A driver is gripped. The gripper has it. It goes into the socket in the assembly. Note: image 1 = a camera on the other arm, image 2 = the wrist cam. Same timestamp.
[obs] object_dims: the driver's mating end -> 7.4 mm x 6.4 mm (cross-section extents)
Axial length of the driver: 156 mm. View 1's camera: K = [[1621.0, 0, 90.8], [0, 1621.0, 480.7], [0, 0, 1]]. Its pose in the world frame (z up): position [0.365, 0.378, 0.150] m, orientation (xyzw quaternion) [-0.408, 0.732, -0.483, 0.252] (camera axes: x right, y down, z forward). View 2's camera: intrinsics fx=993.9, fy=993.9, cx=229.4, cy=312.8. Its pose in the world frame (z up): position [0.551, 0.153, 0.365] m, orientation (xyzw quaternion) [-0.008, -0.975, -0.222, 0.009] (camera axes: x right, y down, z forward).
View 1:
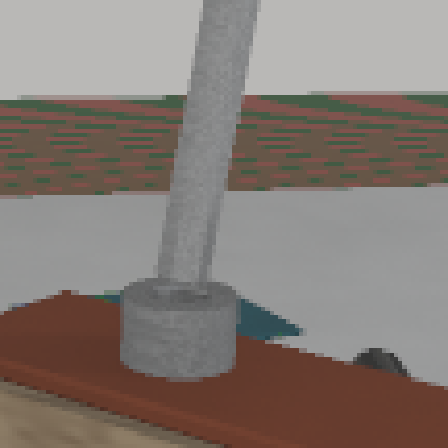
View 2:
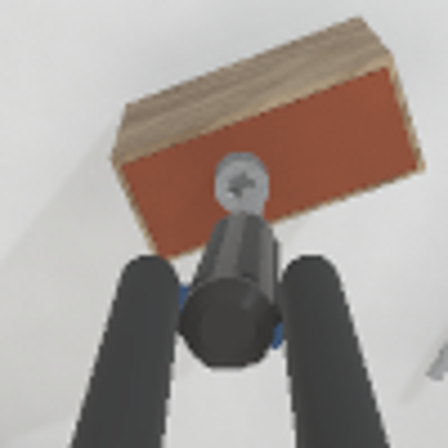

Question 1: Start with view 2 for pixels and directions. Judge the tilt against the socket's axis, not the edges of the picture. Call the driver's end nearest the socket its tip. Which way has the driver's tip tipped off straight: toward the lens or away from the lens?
Away from the lens, by 12.5°.
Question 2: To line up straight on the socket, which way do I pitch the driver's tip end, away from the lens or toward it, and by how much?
Toward the lens, 12.5°
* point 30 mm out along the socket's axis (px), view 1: [191, 76]
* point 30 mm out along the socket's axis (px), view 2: [245, 223]
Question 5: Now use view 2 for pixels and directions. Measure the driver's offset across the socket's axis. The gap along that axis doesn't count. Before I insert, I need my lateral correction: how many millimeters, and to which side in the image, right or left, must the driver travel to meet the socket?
2.5 mm, left
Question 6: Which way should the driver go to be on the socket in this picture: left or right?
left
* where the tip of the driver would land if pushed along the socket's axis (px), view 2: [251, 194]
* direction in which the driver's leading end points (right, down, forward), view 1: [-0.17, 0.96, 0.24]
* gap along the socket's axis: 2.7 mm
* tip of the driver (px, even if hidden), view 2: [251, 197]
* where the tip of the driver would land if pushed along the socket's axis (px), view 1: [179, 300]
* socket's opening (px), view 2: [242, 187]
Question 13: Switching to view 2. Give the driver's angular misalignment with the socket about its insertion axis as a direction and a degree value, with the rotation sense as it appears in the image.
clockwise 20.5 deg
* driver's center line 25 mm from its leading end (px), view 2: [249, 209]
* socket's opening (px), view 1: [180, 293]
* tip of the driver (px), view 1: [180, 281]
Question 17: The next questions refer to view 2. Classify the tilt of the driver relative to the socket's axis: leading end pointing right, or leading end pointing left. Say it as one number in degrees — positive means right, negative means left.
2.3
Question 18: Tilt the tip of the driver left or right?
Left
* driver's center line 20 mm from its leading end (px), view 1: [207, 135]
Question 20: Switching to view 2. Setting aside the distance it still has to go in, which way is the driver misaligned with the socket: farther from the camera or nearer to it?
Farther
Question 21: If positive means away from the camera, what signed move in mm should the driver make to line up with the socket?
-2.5 mm
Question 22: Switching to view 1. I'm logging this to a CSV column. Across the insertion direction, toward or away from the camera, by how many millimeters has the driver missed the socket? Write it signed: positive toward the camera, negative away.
3.5
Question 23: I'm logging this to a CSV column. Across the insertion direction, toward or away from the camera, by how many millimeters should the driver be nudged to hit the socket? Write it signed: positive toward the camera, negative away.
-3.5
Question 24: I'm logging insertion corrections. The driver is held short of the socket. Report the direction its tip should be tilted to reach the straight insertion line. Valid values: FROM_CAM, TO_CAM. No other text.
FROM_CAM
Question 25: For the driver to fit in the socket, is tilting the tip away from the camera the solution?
Yes
